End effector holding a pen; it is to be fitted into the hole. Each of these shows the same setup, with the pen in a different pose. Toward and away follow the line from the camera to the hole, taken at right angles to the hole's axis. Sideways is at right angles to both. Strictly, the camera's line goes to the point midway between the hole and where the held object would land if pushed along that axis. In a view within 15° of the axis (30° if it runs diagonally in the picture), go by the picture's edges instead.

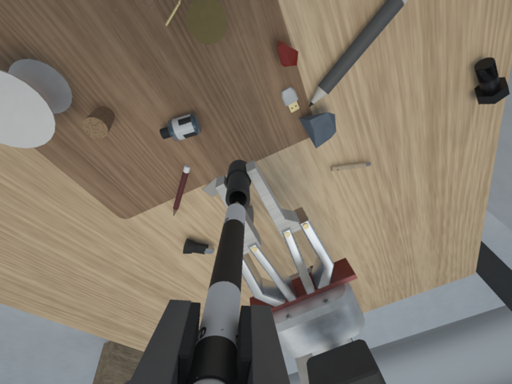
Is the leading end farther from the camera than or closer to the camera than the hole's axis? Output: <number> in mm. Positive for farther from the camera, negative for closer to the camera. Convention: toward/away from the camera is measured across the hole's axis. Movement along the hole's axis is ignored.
1
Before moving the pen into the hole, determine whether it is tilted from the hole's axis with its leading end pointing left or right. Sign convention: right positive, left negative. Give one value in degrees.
2
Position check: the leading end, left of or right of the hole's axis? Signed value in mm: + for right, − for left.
0
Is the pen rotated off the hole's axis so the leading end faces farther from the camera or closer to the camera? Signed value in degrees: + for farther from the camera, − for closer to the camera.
0
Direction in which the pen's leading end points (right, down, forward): [-0.01, -0.35, 0.94]

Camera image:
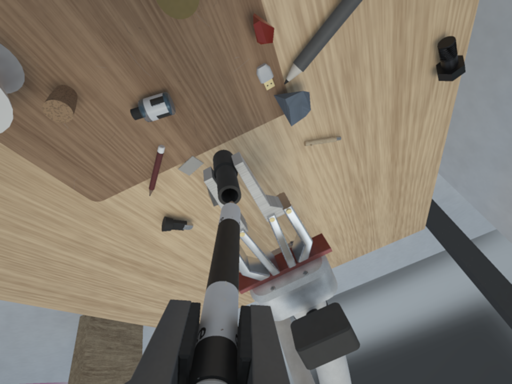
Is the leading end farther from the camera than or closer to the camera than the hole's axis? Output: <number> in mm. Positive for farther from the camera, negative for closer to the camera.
-2
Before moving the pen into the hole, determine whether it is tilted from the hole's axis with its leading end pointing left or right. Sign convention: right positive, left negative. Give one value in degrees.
6
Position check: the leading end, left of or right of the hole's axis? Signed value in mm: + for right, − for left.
1
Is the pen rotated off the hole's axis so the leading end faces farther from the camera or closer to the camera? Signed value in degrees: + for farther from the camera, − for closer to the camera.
9
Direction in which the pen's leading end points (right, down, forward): [-0.05, -0.36, 0.93]

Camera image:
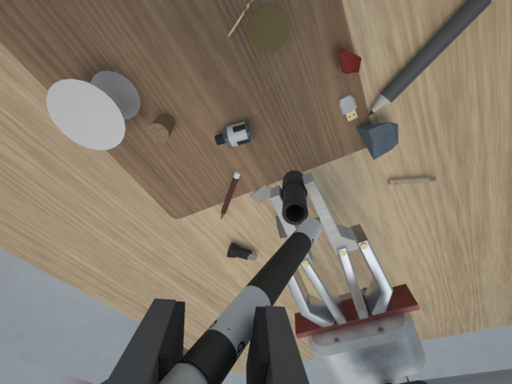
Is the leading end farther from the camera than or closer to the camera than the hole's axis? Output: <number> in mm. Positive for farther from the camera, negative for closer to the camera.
4
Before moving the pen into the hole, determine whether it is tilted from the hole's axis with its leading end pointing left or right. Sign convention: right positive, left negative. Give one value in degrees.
20
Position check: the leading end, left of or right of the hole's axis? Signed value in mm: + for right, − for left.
13
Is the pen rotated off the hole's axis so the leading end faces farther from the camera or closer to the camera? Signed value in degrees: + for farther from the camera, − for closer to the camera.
6
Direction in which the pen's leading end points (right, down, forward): [0.47, -0.26, 0.84]

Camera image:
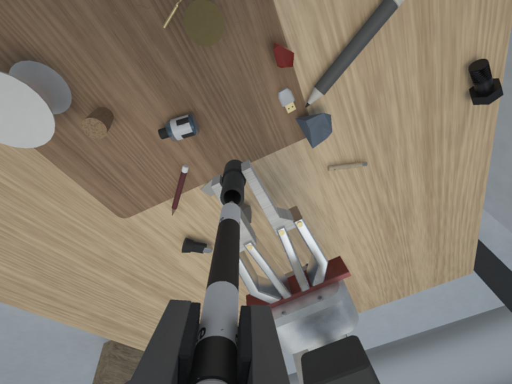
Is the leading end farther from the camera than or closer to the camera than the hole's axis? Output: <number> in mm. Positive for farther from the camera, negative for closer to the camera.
0
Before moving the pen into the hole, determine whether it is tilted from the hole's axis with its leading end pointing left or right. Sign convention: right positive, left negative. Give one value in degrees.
0
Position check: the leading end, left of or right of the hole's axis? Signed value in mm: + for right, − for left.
0
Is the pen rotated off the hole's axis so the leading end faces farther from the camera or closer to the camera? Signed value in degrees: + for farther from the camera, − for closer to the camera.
0
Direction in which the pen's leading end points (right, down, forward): [-0.05, -0.36, 0.93]

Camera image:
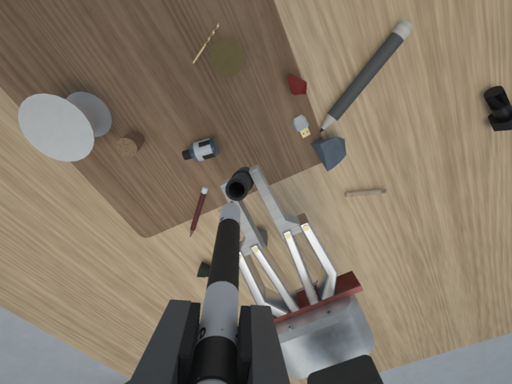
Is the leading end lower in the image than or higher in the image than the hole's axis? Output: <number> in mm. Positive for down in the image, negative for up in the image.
4
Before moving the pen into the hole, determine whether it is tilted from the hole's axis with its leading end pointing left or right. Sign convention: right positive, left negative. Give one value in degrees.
-6
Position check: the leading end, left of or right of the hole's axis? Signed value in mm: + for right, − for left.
-1
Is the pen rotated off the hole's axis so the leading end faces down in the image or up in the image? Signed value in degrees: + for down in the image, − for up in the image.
-10
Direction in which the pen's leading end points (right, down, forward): [-0.05, -0.36, 0.93]

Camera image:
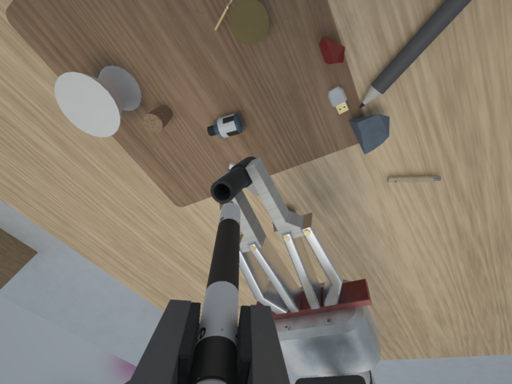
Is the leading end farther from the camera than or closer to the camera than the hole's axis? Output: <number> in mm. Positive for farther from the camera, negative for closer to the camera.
-1
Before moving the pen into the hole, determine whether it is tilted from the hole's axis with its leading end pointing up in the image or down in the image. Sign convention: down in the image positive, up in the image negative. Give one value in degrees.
-14
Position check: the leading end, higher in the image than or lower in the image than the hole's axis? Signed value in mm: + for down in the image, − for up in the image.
8
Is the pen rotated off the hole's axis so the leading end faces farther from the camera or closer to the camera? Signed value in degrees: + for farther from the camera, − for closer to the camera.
12
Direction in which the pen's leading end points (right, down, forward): [-0.05, -0.36, 0.93]

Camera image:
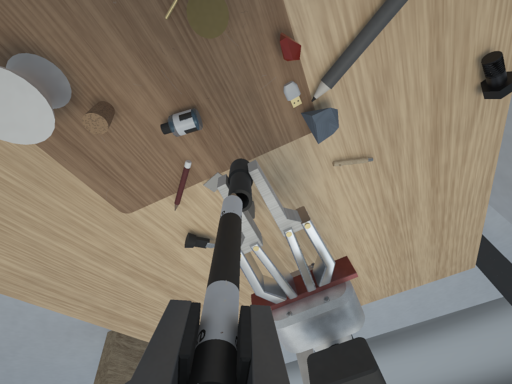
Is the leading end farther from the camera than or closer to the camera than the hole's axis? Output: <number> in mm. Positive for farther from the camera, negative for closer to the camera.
-5
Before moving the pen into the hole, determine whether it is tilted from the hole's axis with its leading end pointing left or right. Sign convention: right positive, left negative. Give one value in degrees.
0
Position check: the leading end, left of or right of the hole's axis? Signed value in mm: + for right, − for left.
-4
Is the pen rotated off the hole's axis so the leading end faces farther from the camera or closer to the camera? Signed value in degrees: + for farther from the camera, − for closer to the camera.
-2
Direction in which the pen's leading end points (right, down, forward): [-0.03, -0.42, 0.91]

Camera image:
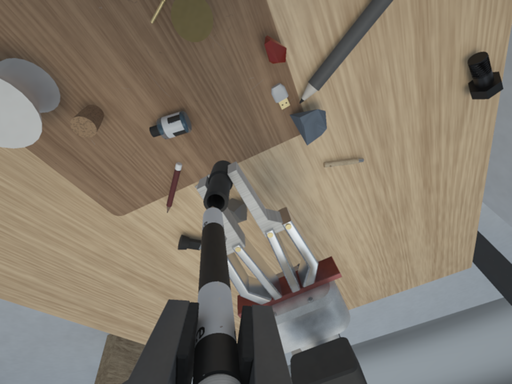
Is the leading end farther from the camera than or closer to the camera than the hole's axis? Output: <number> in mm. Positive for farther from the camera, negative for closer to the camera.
2
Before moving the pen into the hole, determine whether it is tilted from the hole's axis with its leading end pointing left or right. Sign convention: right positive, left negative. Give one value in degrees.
-6
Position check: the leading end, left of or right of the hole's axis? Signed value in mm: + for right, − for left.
-1
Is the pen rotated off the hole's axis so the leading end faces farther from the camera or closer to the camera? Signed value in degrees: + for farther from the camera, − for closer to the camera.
5
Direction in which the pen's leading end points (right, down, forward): [-0.17, -0.32, 0.93]
